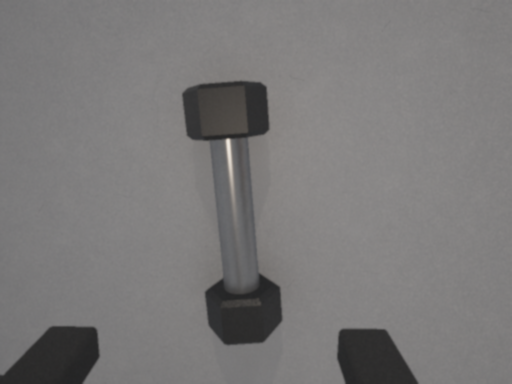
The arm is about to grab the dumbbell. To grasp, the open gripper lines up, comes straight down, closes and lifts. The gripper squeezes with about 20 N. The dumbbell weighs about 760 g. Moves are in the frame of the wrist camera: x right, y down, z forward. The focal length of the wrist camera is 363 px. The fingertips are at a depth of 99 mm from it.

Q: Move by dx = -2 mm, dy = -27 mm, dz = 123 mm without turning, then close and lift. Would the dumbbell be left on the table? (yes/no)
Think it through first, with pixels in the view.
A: Open fingertips: (182, 215) and (288, 216)
Their height above the table: 37 mm
Way in: clear.
Between the pads: nothing. They close 3 mm short of it.
Answer: yes

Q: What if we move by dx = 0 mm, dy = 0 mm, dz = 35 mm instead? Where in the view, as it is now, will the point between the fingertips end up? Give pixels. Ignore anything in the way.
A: (228, 304)

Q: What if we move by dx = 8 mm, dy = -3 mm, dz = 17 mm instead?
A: (249, 314)

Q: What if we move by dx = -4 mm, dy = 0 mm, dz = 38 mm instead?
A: (219, 302)
